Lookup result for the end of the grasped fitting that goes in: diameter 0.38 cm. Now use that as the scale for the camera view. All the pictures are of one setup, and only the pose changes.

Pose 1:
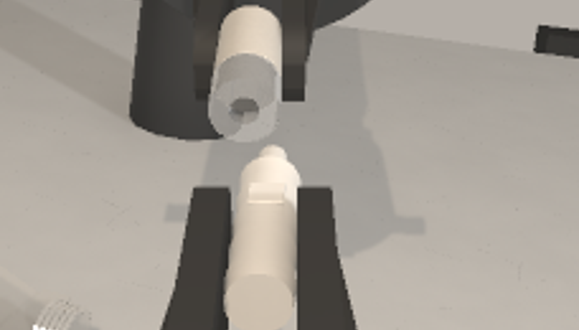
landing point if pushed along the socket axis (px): (273, 131)
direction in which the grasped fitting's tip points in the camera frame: [0.02, -0.29, 0.96]

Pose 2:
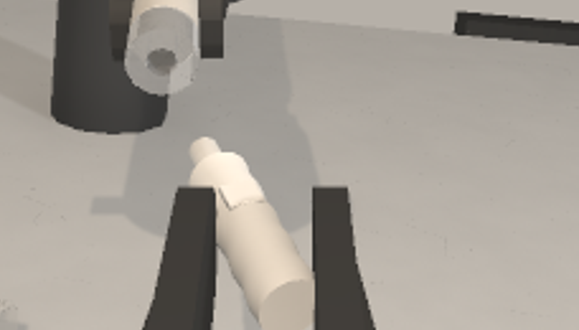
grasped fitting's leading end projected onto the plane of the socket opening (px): (202, 112)
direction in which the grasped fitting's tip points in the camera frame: [-0.36, -0.36, 0.86]

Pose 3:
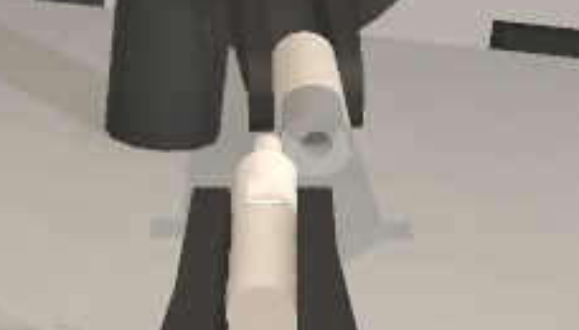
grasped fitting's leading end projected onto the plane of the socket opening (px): (267, 145)
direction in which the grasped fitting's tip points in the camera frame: [0.00, -0.37, 0.93]

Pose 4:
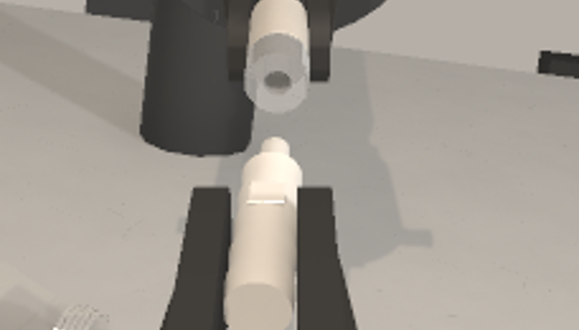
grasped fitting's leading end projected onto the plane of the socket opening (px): (277, 83)
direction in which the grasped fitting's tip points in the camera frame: [0.04, -0.35, 0.94]

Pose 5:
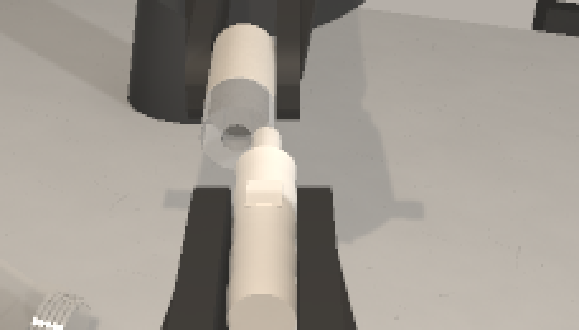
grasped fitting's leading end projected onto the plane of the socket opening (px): (267, 127)
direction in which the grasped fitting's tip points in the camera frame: [-0.01, -0.43, 0.90]

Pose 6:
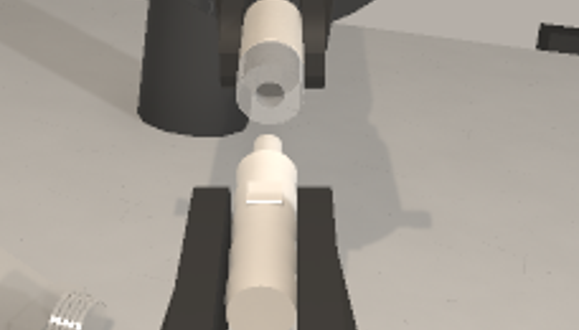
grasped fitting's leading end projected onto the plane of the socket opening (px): (269, 94)
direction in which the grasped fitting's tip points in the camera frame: [0.00, -0.37, 0.93]

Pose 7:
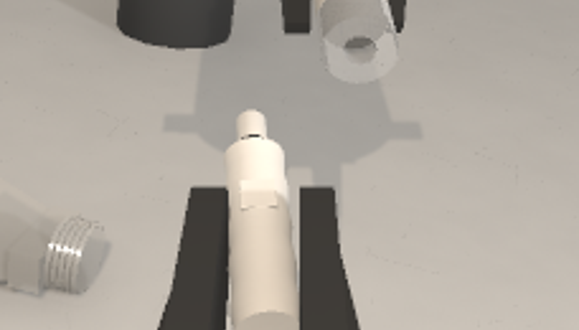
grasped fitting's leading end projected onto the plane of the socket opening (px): (250, 117)
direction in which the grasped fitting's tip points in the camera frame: [-0.09, -0.57, 0.82]

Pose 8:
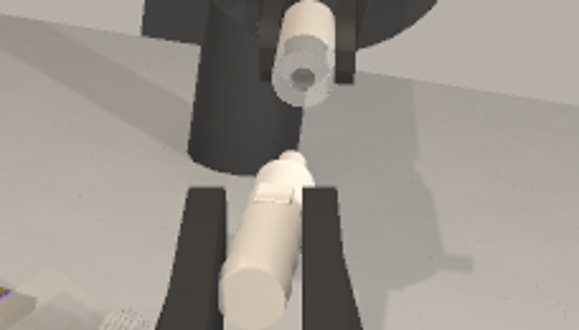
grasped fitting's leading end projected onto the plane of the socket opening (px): (303, 71)
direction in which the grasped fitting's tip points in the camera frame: [0.13, -0.24, 0.96]
